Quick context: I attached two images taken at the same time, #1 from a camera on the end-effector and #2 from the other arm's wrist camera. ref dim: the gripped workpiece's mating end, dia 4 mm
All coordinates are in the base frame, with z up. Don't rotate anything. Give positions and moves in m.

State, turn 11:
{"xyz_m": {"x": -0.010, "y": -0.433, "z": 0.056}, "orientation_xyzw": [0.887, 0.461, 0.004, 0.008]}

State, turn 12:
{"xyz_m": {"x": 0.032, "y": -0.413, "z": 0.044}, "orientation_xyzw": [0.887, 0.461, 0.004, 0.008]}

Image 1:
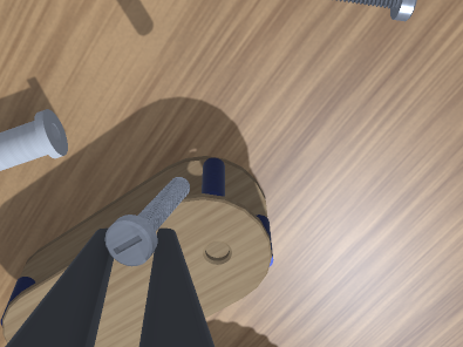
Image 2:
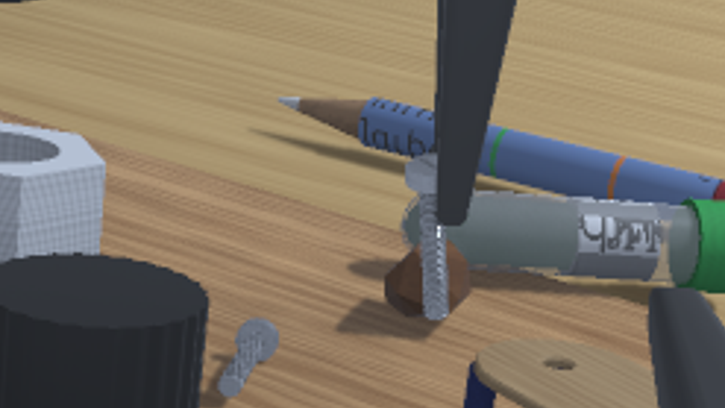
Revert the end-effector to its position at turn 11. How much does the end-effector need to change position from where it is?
{"x": -0.042, "y": -0.020, "z": 0.012}
